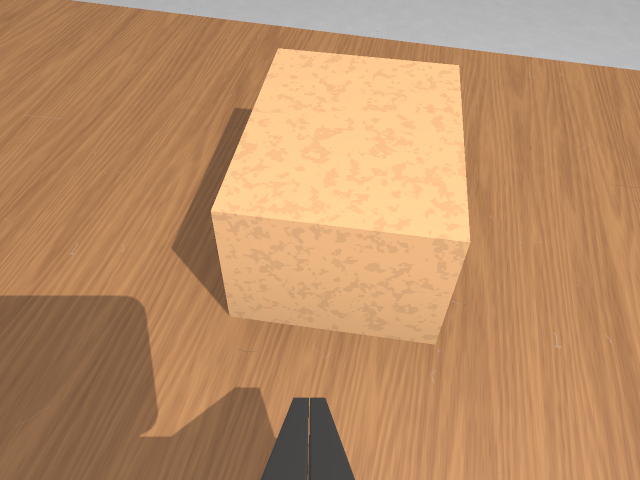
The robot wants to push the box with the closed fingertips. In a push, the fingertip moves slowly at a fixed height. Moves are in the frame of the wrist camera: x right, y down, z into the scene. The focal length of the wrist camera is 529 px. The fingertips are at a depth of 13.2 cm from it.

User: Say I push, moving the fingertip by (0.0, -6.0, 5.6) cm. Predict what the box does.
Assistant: It slides, and turns clockwise by about 10° (seen from above).
